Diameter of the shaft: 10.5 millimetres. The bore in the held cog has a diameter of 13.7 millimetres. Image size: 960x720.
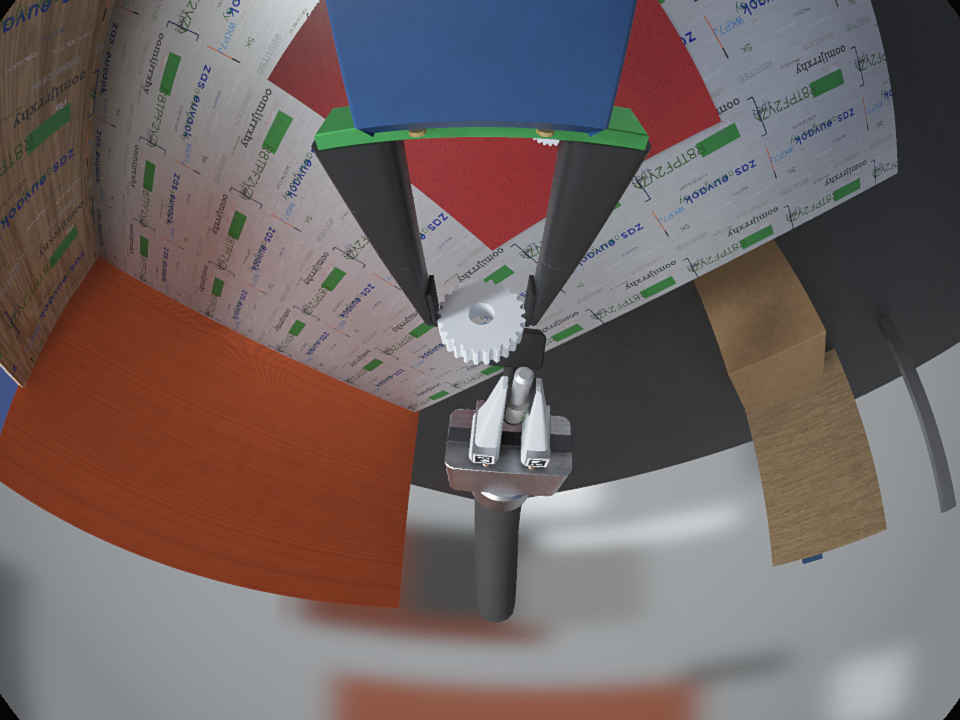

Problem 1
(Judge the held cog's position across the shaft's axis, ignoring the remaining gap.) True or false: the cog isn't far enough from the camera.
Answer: False
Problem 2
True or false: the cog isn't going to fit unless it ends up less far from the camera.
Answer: True
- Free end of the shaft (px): (524, 374)
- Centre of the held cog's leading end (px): (481, 326)
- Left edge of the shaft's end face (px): (518, 373)
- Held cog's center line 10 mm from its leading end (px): (481, 317)
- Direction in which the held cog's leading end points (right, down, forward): [0.00, 0.44, 0.90]
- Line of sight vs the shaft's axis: 24 deg
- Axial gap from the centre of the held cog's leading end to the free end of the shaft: 6.6 mm
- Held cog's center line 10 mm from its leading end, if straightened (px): (481, 317)
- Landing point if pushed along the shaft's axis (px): (481, 332)
